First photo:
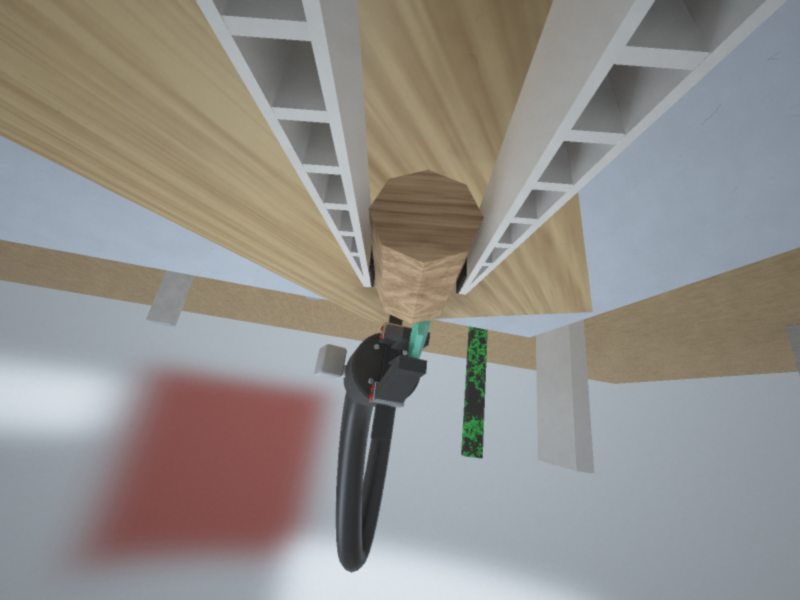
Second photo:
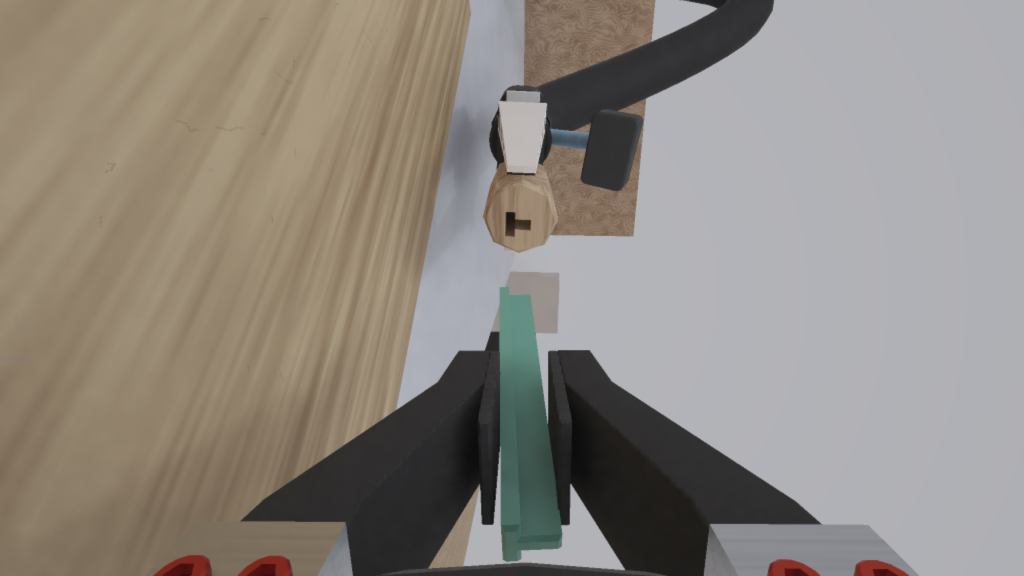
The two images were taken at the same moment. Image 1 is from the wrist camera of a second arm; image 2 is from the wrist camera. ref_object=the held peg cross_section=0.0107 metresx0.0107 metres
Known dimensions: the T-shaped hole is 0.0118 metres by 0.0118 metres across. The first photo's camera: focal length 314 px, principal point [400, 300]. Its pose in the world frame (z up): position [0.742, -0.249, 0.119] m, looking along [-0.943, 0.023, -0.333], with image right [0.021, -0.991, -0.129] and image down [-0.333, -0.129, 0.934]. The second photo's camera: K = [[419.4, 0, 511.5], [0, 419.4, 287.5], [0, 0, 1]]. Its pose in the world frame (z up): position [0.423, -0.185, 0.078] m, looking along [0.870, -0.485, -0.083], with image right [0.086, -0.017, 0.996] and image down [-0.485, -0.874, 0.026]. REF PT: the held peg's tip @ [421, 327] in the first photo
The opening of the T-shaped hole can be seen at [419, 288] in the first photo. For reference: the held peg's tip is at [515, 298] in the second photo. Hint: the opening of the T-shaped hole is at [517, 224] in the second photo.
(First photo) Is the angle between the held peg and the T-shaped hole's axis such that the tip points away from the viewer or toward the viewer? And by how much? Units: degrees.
Away, 3°
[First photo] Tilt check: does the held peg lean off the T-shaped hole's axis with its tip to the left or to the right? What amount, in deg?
Left, 1°
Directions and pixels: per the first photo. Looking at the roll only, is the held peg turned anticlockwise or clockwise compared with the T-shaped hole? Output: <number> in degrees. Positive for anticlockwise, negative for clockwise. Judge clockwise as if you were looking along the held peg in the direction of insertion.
4
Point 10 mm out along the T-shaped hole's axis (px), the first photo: [417, 296]
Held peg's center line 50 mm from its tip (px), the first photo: [415, 350]
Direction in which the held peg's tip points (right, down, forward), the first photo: [0.03, -0.44, -0.90]
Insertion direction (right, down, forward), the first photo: [0.03, -0.39, -0.92]
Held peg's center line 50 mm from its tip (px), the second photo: [522, 401]
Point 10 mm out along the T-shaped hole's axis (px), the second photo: [517, 232]
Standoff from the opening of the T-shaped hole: 57.1 mm
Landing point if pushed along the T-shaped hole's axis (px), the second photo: [516, 237]
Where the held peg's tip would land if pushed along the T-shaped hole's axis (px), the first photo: [432, 288]
